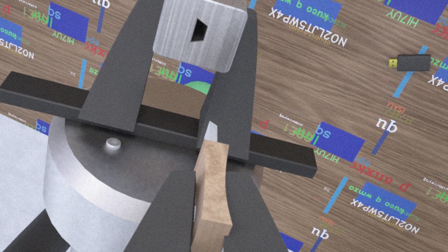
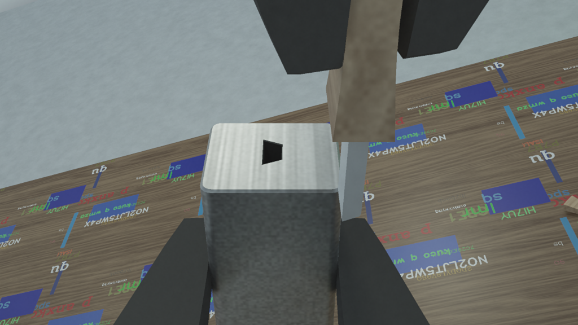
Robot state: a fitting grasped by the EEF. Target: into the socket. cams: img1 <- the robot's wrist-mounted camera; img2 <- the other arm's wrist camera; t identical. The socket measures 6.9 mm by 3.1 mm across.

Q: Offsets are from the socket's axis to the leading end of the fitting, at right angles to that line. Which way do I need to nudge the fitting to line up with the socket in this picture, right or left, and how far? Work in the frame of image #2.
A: Left, 11.4 mm
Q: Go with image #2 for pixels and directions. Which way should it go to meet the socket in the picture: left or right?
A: Left
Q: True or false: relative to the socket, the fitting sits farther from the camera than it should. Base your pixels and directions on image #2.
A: False
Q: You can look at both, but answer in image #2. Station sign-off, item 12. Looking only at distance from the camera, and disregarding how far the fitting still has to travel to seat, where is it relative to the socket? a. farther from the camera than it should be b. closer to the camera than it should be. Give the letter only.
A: b
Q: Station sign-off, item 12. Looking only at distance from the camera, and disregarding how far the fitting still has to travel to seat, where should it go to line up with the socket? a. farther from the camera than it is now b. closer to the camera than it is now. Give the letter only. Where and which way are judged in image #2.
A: a
